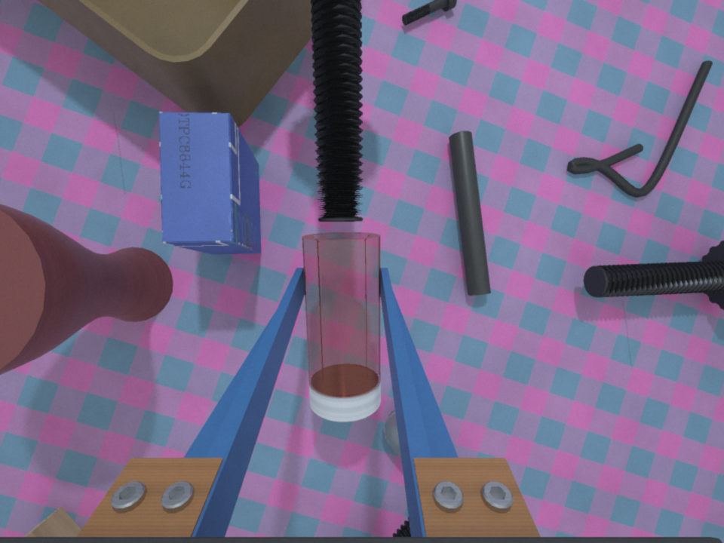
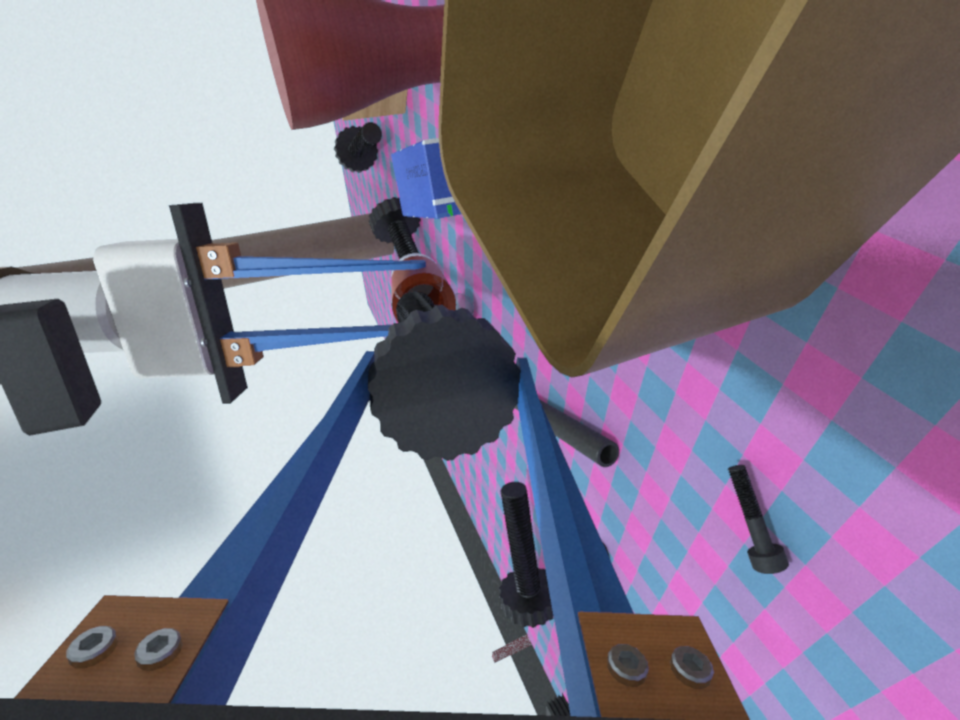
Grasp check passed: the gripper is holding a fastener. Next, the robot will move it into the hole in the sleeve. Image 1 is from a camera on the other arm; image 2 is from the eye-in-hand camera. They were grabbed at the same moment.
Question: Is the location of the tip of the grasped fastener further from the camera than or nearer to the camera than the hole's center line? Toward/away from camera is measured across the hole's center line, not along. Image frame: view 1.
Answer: nearer

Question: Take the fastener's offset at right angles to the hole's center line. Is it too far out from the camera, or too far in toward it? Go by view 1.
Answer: Too far in toward the camera, 5.4 mm.

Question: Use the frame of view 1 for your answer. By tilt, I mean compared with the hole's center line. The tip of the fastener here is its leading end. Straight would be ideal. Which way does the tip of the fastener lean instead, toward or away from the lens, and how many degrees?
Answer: Toward the lens, 2.5°
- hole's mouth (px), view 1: [341, 235]
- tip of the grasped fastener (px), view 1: [340, 221]
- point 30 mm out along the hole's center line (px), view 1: [339, 164]
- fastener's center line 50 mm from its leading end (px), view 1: [338, 94]
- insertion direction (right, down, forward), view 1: [0.01, 0.98, 0.21]
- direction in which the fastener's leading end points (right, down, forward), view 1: [0.01, 0.99, 0.17]
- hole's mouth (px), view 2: [424, 305]
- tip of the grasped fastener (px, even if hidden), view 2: [414, 309]
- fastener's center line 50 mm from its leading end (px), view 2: [425, 336]
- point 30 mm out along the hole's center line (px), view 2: [428, 319]
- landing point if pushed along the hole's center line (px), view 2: [414, 306]
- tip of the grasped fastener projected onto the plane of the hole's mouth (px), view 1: [341, 237]
